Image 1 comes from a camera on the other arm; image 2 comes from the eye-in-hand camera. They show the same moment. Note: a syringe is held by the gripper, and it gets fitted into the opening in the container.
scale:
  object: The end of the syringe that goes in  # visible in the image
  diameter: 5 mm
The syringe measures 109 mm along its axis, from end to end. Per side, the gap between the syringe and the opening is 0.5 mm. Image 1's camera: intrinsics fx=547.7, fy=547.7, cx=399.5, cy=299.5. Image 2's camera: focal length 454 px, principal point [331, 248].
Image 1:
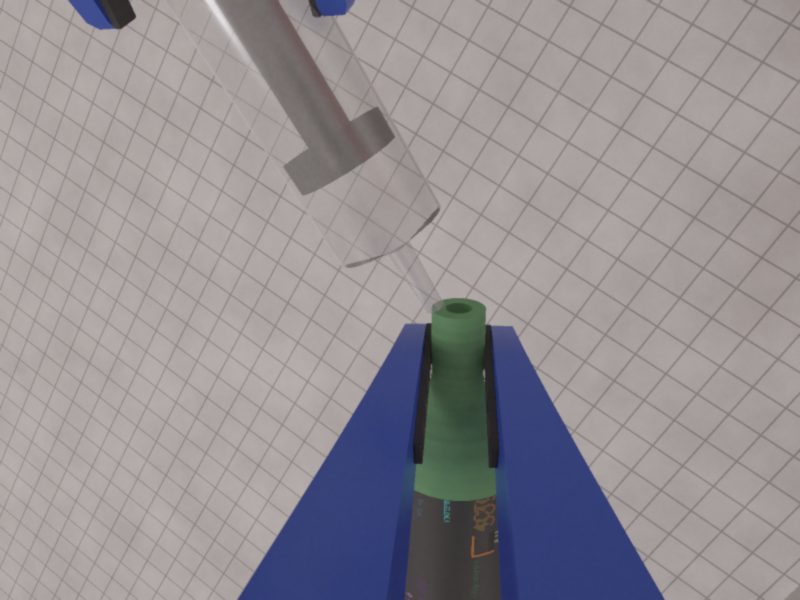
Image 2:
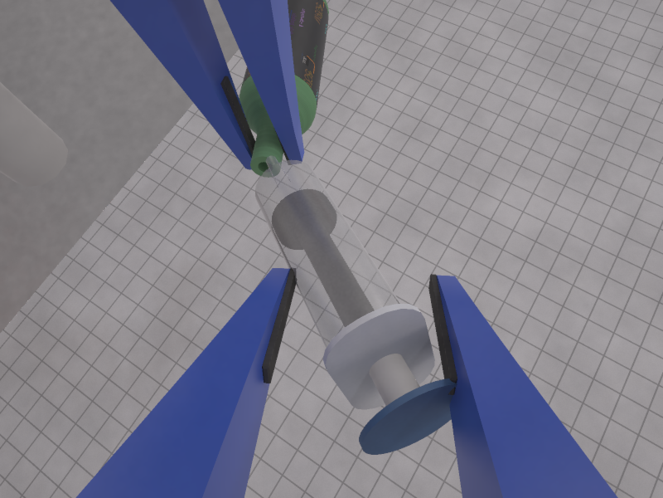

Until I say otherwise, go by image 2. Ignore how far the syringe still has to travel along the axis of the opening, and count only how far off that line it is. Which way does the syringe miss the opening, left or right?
right
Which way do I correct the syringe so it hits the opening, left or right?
left
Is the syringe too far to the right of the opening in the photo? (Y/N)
Y
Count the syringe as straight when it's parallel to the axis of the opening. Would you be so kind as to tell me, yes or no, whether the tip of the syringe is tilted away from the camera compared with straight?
Yes
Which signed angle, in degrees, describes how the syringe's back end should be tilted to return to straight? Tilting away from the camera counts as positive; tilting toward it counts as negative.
+19°
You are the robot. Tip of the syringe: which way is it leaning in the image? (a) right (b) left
b
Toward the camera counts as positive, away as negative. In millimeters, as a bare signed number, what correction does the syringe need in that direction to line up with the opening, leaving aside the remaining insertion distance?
-7.2
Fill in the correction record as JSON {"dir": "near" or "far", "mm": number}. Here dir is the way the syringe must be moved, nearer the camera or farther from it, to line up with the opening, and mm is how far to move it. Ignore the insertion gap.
{"dir": "far", "mm": 7.2}
